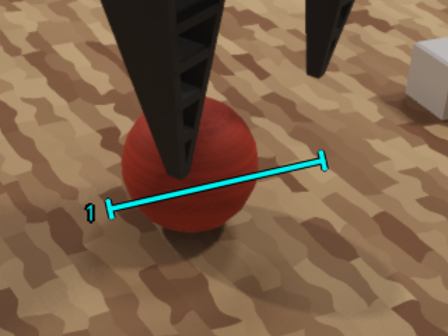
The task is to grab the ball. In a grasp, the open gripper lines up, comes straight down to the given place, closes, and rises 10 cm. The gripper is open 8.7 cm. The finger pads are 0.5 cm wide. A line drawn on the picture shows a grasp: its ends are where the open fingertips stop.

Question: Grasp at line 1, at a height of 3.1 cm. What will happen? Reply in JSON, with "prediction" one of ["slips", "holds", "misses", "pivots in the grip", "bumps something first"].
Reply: {"prediction": "slips"}
